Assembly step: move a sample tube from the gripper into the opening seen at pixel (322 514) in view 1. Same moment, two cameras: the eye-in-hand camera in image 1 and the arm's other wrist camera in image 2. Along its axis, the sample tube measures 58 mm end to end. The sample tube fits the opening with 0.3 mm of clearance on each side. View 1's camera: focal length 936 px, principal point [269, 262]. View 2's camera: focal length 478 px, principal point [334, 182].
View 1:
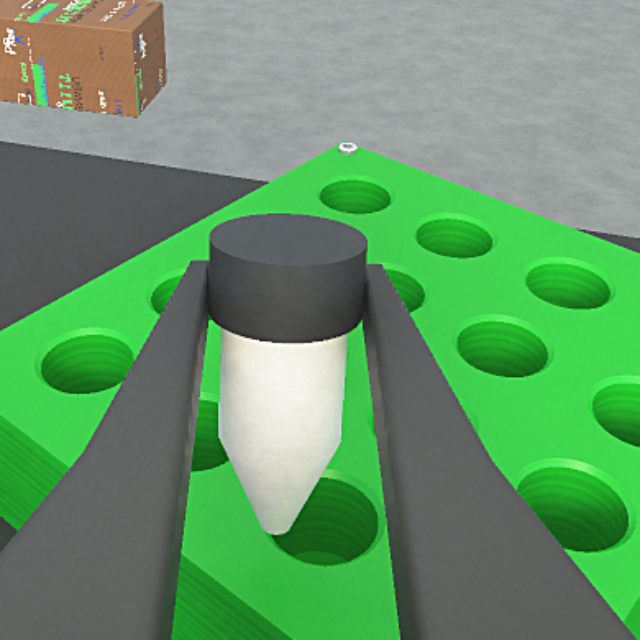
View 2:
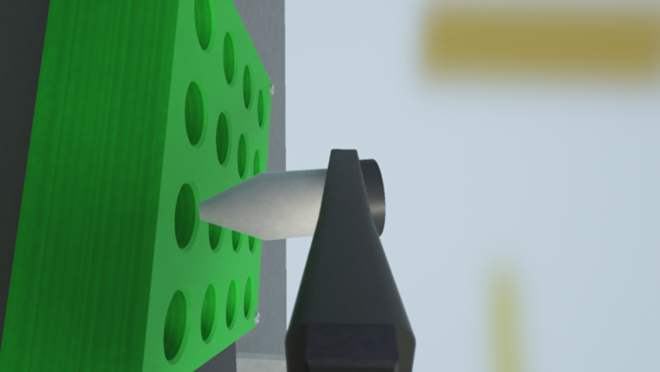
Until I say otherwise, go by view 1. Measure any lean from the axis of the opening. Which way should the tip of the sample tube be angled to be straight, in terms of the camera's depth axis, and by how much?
Away from the camera, 13°
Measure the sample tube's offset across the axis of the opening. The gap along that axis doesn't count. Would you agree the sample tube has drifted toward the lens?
Yes
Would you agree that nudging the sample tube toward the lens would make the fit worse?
Yes
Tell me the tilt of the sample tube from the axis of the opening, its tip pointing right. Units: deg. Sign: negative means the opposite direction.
0
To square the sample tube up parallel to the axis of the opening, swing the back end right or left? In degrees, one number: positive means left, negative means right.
0
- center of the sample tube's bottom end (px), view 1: [275, 525]
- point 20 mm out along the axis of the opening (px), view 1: [327, 444]
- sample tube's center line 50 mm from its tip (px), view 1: [286, 282]
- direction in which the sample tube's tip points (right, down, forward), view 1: [-0.03, 0.94, 0.35]
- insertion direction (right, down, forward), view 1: [-0.01, 0.83, 0.56]
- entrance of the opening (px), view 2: [188, 215]
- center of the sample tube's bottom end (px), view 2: [199, 211]
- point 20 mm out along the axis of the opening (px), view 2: [244, 218]
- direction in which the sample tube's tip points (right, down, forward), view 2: [-0.98, 0.07, -0.16]
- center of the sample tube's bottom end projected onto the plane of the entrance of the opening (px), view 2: [173, 210]
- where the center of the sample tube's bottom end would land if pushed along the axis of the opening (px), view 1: [275, 555]
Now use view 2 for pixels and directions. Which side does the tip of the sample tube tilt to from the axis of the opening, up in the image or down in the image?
down
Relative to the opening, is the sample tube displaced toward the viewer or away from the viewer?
Toward the viewer
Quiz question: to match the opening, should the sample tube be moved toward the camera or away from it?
Away from it
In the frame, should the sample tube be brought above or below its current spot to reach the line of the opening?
Below
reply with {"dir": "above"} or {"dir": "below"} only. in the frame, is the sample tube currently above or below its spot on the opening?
{"dir": "above"}
